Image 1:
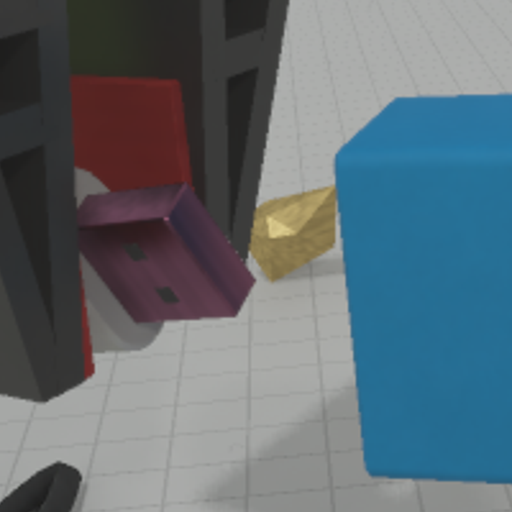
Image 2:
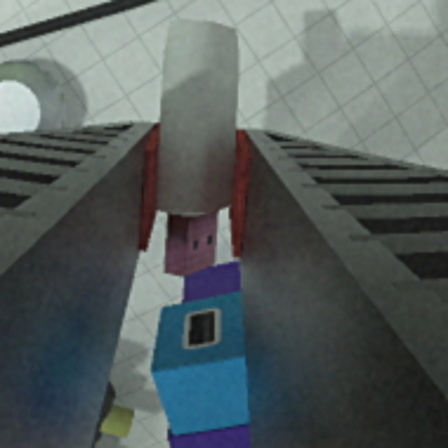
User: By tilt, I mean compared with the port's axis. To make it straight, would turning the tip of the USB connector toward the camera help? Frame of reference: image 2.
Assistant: No
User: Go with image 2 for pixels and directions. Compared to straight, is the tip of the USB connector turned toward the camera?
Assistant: Yes
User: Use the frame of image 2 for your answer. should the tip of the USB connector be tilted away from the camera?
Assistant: yes
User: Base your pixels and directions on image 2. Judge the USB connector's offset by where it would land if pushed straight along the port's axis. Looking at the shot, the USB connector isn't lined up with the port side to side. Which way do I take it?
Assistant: Left
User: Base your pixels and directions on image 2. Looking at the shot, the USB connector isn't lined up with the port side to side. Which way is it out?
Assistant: Right
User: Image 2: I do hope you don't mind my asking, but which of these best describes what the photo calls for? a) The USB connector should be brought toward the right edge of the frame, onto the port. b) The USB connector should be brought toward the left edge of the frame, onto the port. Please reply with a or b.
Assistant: b
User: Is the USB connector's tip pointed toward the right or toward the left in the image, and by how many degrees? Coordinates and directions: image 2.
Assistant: Toward the left, 17.8°
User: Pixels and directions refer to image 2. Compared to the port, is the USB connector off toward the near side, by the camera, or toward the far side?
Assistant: Toward the near side, 2.2 mm.
